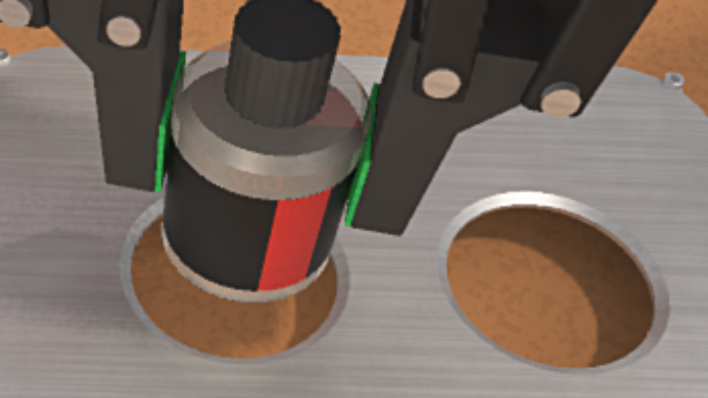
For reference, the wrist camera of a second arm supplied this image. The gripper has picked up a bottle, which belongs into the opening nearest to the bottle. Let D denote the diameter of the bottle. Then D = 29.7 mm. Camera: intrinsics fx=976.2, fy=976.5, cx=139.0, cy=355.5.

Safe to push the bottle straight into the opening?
Yes. It's lined up and straight, so push it straight in.
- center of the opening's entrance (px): (234, 267)
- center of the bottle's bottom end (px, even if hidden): (245, 241)
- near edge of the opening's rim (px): (219, 352)
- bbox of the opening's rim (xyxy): [131, 190, 338, 354]
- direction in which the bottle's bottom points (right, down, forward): [-0.04, 0.54, 0.84]
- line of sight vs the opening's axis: 39°
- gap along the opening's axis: 6.3 mm
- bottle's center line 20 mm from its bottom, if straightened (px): (260, 161)
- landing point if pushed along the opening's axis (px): (240, 263)
